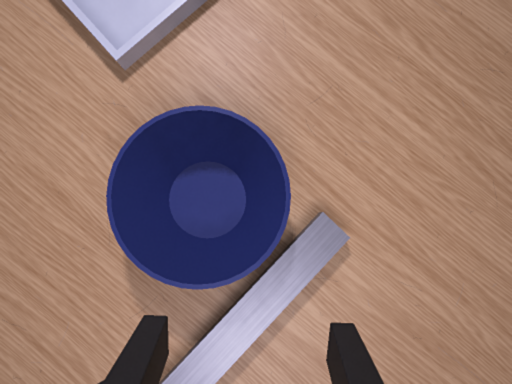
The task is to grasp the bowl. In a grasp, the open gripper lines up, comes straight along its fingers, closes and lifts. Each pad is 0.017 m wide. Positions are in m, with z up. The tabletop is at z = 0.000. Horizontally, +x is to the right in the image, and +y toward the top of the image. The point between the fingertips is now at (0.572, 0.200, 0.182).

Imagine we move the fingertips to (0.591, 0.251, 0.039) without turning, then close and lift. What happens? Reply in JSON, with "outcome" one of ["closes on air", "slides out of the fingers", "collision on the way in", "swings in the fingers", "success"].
{"outcome": "swings in the fingers"}

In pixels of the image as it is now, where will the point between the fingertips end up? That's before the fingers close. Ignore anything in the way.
(276, 210)

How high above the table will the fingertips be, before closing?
0.039 m

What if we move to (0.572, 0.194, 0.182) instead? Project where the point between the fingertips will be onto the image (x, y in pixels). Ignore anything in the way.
(248, 354)

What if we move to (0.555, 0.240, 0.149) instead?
(213, 227)

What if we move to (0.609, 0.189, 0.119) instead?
(318, 322)

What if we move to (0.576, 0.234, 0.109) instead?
(257, 237)

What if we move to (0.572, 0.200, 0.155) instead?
(249, 319)
